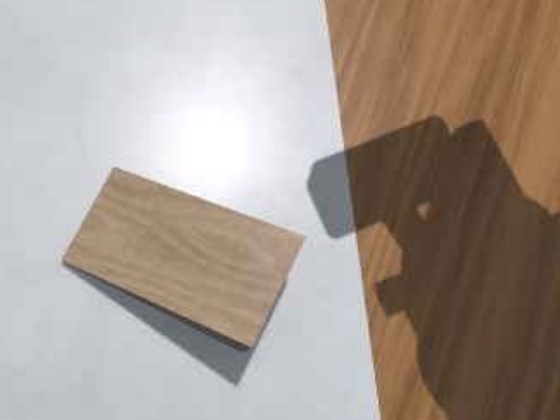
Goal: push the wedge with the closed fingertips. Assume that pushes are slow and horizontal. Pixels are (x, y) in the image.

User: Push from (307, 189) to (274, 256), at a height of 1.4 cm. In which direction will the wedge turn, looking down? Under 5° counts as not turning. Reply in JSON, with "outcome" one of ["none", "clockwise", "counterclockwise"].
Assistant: {"outcome": "clockwise"}
